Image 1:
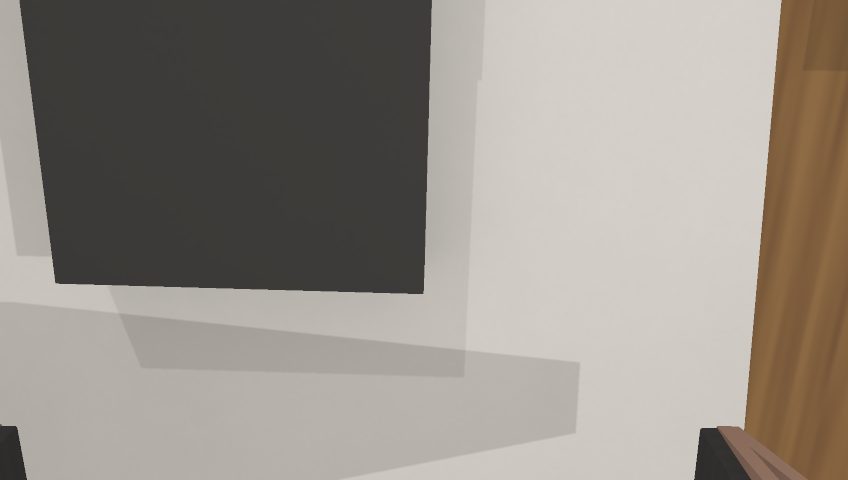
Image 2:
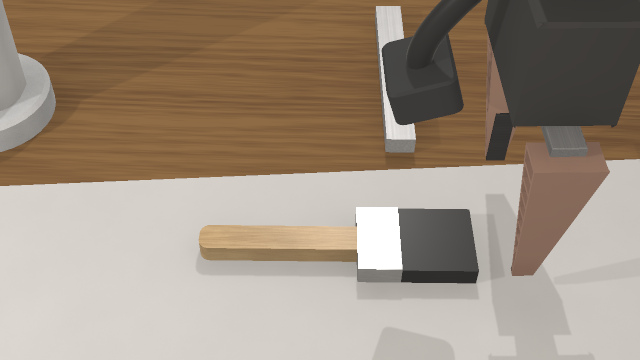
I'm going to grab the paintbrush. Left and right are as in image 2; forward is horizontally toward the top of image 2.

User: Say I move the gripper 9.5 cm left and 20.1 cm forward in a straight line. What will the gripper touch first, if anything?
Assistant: Nothing
